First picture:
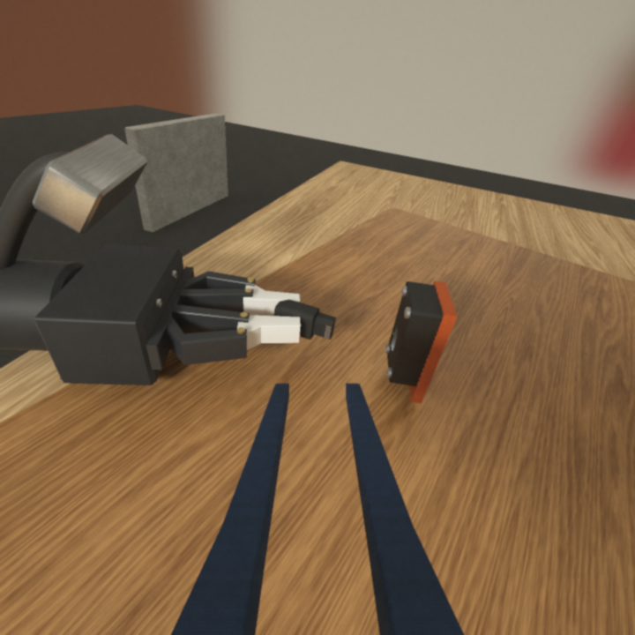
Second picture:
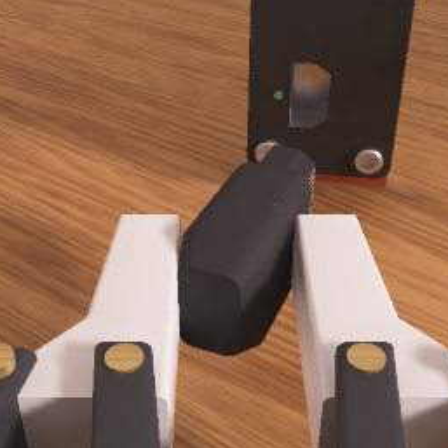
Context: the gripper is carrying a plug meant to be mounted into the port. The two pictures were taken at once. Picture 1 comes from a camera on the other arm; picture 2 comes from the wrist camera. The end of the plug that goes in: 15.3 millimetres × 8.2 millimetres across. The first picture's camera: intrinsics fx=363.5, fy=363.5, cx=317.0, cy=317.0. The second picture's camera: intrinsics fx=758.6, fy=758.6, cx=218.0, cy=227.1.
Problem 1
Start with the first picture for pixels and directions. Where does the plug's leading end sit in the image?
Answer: [332, 329]
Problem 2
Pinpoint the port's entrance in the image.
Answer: [394, 340]
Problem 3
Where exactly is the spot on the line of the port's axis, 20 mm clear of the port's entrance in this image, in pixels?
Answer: [364, 335]
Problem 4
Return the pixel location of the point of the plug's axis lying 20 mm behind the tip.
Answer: [304, 321]
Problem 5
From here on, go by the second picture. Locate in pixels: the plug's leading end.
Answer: [292, 184]
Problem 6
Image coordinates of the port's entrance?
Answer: [309, 96]
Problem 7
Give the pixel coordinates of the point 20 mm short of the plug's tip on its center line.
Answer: [256, 240]
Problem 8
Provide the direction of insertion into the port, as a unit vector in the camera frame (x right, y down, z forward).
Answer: [0.16, -0.55, 0.82]
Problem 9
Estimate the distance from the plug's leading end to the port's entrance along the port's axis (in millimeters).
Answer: 41
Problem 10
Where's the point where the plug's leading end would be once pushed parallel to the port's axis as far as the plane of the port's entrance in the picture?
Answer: [306, 94]
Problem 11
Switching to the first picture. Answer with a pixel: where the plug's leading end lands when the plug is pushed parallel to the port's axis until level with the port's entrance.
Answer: [394, 339]
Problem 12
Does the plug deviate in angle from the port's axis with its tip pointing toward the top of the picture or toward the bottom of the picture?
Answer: down
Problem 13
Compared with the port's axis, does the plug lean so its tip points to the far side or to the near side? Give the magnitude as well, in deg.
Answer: 10.1° to the near side
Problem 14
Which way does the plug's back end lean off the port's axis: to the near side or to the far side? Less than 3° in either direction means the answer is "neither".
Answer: far side
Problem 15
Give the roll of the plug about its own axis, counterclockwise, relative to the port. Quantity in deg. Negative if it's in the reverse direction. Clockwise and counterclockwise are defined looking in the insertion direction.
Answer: 0.0
